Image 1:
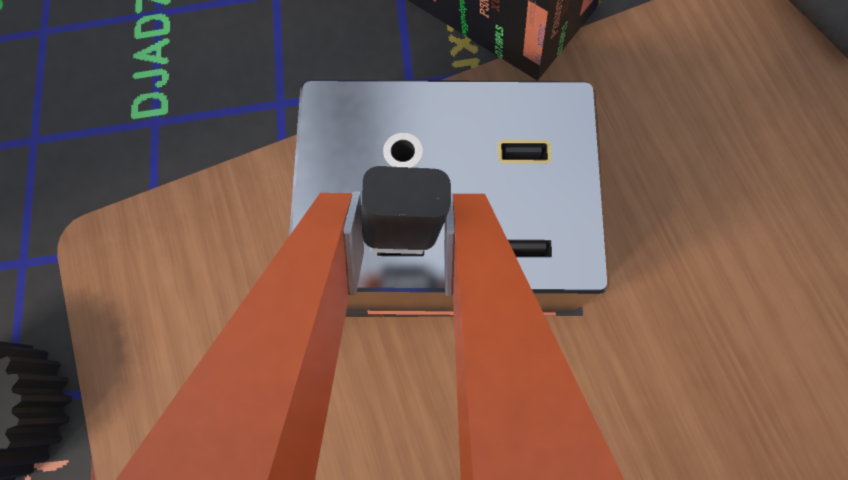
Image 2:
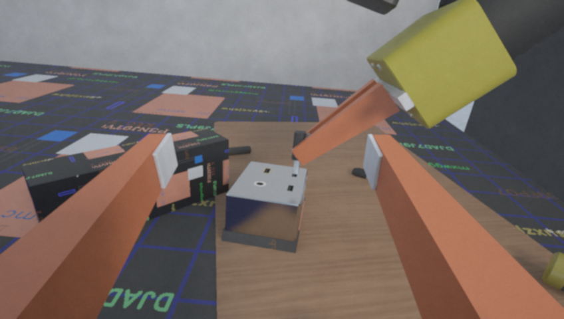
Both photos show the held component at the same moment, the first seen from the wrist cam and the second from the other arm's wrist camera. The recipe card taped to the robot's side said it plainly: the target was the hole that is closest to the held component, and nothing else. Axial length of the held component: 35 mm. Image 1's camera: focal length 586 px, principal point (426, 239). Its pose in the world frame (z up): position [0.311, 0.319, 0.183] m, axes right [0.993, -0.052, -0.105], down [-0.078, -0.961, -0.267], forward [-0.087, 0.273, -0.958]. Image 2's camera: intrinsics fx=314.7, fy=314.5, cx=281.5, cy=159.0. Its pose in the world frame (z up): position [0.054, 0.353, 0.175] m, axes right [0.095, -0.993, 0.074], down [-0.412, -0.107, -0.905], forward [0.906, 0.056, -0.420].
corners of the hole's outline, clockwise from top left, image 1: (377, 238), (424, 238), (424, 256), (376, 256)
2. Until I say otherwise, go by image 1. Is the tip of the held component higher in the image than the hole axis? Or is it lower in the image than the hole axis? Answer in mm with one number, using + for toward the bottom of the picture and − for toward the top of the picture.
3.2
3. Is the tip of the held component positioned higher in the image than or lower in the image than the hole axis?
lower
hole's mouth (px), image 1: (400, 247)
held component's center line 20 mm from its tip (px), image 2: (298, 149)
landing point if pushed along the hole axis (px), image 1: (400, 259)
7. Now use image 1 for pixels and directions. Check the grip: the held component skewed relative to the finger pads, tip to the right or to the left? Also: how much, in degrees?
left, 6.1 degrees
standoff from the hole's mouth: 15.3 mm
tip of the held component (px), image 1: (396, 243)
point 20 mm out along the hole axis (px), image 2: (292, 166)
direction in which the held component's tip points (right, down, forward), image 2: [-0.10, 0.97, 0.23]
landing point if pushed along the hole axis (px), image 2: (294, 188)
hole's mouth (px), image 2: (290, 188)
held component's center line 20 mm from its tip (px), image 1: (401, 217)
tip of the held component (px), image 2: (295, 172)
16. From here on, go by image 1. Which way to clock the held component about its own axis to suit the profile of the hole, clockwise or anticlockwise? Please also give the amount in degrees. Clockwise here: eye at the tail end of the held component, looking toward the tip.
clockwise, 0.1 degrees
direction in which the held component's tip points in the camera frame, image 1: [-0.10, 0.27, 0.96]
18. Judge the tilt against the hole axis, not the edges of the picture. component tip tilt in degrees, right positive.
-6.1
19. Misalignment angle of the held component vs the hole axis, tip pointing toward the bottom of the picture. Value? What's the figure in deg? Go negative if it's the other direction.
0.3
